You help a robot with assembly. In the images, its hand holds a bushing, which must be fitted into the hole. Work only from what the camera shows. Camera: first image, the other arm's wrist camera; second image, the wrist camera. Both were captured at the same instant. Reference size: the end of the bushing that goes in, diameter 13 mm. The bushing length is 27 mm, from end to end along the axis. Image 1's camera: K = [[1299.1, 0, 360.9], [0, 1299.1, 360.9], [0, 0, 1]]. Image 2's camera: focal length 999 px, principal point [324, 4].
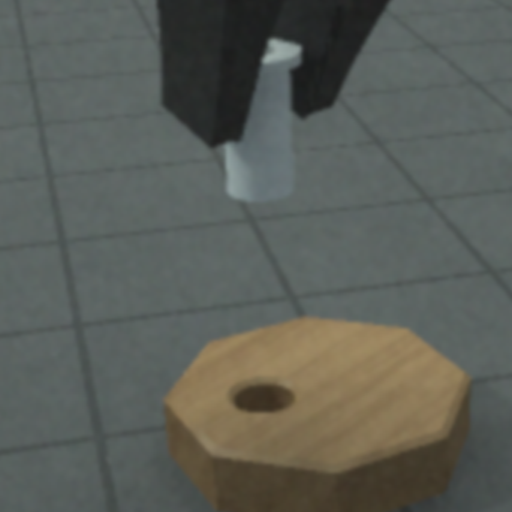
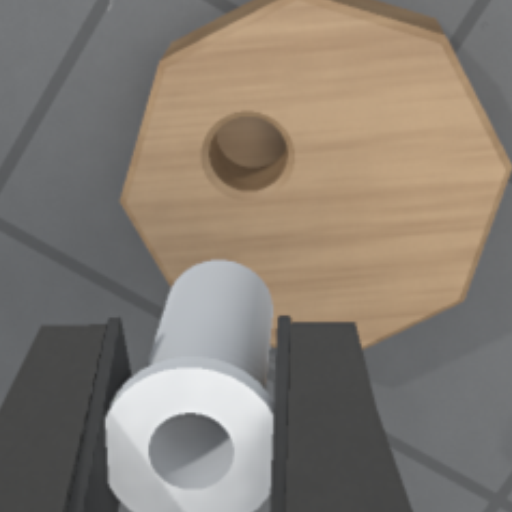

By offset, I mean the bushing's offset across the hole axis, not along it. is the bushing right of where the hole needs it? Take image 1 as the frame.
yes
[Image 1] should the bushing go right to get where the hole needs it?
no
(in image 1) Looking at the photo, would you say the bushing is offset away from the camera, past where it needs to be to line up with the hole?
No
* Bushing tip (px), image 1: [261, 189]
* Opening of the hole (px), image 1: [263, 394]
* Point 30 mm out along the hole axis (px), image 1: [256, 266]
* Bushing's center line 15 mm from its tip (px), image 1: [257, 115]
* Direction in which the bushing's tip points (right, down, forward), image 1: [0.01, 0.88, 0.48]
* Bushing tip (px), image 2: [220, 309]
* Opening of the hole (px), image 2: [247, 156]
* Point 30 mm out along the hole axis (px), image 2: [232, 231]
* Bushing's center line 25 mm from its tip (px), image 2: [194, 436]
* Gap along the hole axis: 4.73 cm
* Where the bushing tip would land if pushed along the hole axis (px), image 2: [248, 170]
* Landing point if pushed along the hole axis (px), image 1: [271, 398]
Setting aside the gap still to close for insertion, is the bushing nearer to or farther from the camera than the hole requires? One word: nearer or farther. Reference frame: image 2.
farther
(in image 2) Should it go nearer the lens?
Yes
